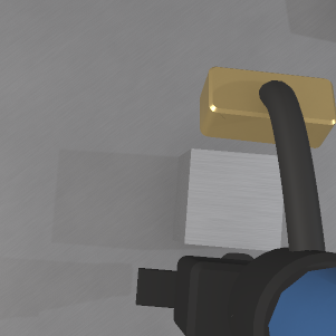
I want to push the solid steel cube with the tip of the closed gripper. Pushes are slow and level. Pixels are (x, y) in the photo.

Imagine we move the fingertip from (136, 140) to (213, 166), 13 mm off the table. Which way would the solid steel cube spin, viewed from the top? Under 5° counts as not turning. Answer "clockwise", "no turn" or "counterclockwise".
clockwise
